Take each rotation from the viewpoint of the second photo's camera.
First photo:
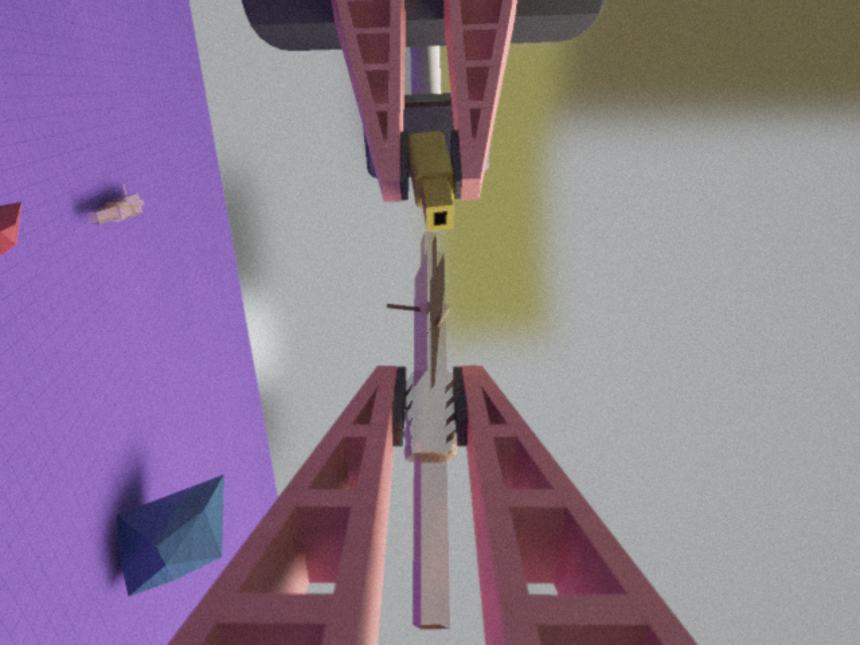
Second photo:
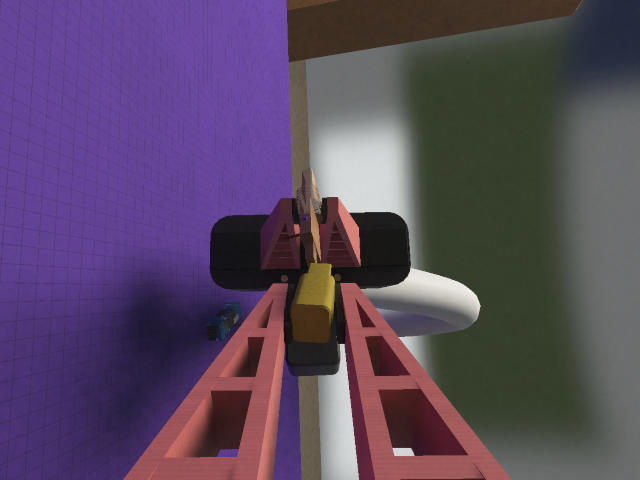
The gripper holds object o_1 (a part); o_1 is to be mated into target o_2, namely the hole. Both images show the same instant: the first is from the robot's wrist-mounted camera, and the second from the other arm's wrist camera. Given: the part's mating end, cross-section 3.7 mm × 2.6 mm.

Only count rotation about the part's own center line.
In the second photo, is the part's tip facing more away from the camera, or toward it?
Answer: Toward
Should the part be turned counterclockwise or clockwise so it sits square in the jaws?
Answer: Clockwise
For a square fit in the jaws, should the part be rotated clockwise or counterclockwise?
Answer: Clockwise
